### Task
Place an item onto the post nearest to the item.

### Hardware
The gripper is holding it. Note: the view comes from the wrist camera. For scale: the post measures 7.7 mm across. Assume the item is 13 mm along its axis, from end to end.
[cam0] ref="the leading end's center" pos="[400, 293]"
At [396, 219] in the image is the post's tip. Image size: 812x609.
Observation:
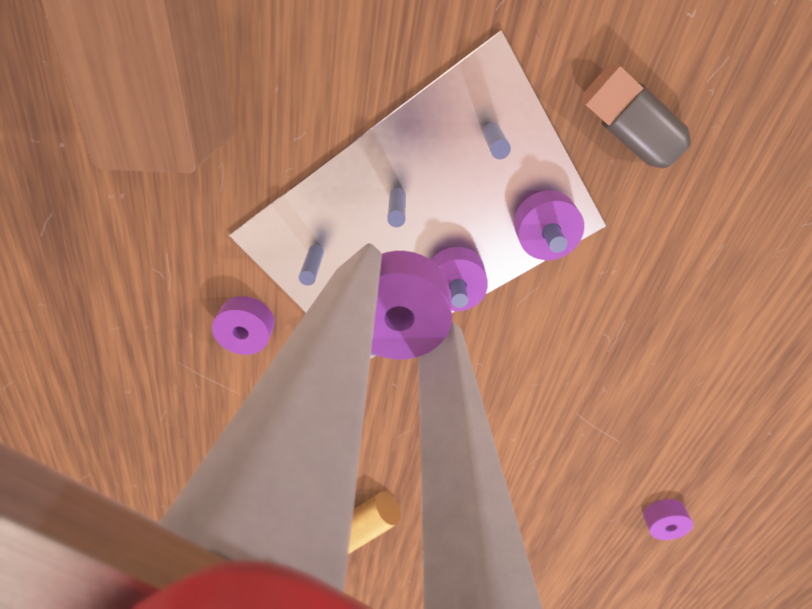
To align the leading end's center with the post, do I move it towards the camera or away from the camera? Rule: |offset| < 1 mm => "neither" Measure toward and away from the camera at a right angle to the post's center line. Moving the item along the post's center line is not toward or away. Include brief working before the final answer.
Leading end at [400, 293], post at [396, 219]
Gap along the axis ≈ 67.3 mm
Pushed straight on, it lands at [403, 207]
Its miss has a component of 12.1 px towards the camera
Scale that way ≈ 2.23 px/mm
Offset = 12.1 / 2.23 = 5.4 mm
Answer: Away

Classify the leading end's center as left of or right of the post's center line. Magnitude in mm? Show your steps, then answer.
Leading end at [400, 293], post at [396, 219]
Gap along the axis ≈ 67.3 mm
Pushed straight on, it lands at [403, 207]
Its miss has a component of 6.4 px right
Scale that way ≈ 2.39 px/mm
Offset = 6.4 / 2.39 = 2.7 mm
Answer: Right, 2.7 mm

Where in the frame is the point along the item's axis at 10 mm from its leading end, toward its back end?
[399, 312]

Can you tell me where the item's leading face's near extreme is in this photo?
[402, 250]

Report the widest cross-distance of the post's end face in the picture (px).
18 px

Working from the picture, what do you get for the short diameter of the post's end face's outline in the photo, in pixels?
17 px

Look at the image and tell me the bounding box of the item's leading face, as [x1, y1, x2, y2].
[351, 250, 448, 332]

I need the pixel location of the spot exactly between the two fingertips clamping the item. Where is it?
[401, 300]

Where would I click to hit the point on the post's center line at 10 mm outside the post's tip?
[395, 229]

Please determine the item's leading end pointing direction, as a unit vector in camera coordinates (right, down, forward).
[0.01, -0.55, 0.83]

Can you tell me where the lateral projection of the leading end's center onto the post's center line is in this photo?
[390, 307]
